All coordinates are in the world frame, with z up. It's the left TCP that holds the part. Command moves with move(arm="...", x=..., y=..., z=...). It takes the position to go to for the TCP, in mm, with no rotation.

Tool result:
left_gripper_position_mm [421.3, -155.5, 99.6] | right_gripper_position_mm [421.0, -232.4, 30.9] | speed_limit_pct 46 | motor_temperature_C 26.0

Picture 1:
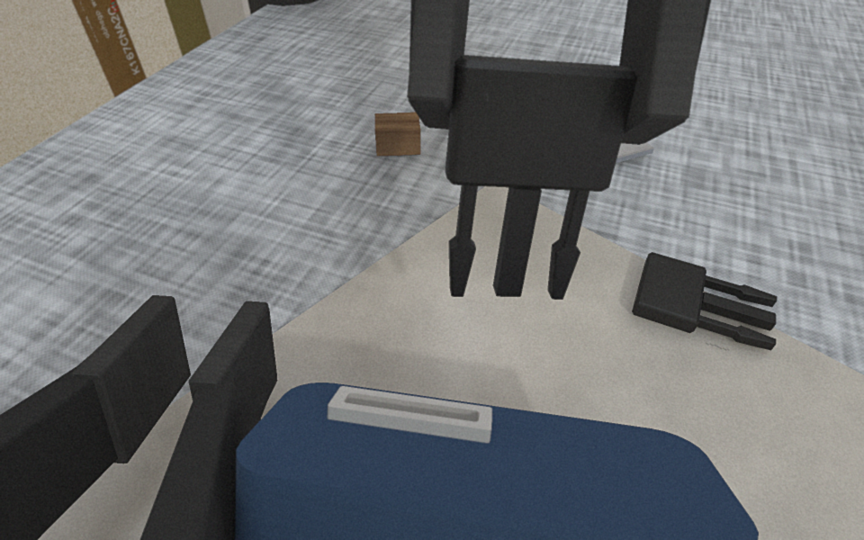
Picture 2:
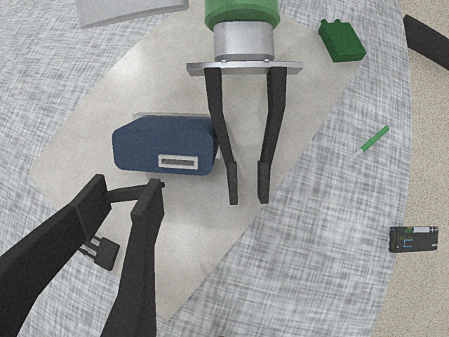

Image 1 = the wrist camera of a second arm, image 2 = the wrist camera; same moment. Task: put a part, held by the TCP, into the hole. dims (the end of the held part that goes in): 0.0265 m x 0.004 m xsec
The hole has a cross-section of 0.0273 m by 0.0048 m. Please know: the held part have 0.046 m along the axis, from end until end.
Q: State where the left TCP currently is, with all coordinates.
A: [421.3, -155.5, 99.6]
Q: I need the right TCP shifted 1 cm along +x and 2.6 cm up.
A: move(arm="right", x=431.0, y=-232.4, z=56.9)
